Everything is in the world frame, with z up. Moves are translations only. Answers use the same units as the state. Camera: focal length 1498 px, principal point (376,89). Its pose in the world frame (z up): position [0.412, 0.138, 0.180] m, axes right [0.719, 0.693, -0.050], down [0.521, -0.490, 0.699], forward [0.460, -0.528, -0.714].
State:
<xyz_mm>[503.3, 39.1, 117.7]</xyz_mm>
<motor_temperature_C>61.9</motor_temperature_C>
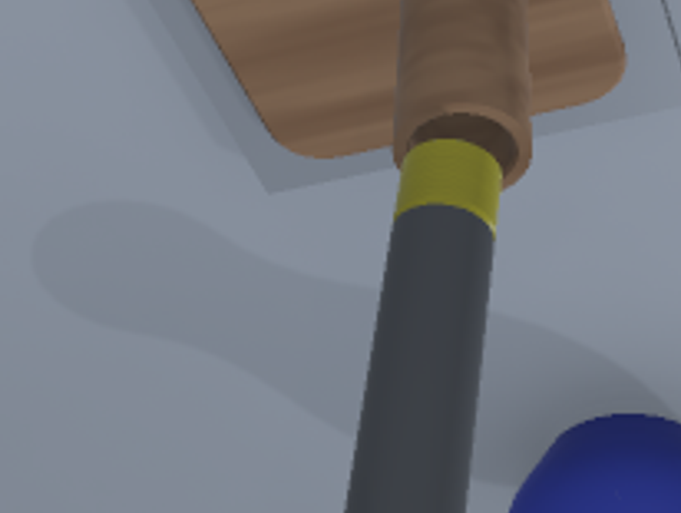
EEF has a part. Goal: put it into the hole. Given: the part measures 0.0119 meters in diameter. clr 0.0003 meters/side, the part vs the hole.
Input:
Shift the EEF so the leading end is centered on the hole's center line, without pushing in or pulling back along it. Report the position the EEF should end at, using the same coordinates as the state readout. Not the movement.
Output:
[503.6, 40.4, 117.7]
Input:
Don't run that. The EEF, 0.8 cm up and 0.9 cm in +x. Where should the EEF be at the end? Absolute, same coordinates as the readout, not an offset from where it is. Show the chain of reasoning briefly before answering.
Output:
Now at [503.3, 39.1, 117.7]
Move by [9.0, 0.0, 8.0]
x: 503.3 + 9.0 = 512.3
y: 39.1 + 0.0 = 39.1
z: 117.7 + 8.0 = 125.7
So: [512.3, 39.1, 125.7]
